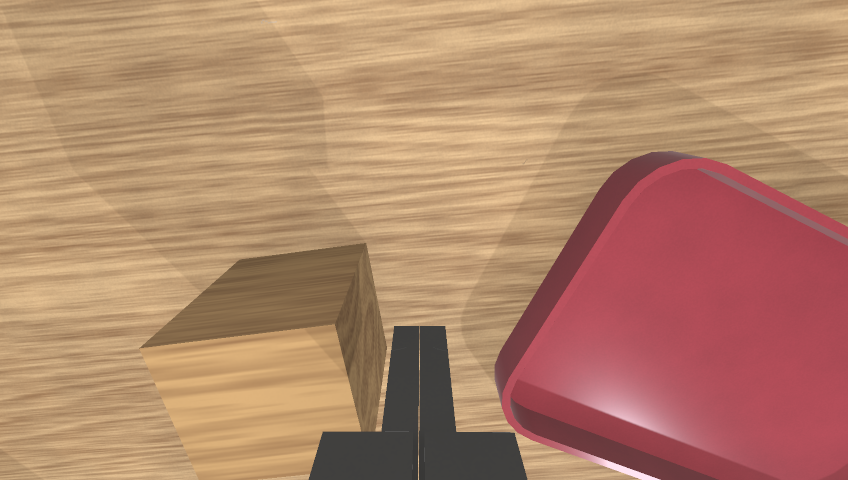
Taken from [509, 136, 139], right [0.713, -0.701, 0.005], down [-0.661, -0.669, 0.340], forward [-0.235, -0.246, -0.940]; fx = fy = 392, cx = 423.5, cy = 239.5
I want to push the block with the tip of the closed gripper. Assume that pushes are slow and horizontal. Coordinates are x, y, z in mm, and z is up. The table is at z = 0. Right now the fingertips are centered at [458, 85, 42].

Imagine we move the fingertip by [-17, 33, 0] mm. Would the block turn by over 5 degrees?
Yes

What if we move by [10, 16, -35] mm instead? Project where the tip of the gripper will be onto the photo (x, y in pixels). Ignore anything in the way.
[408, 255]
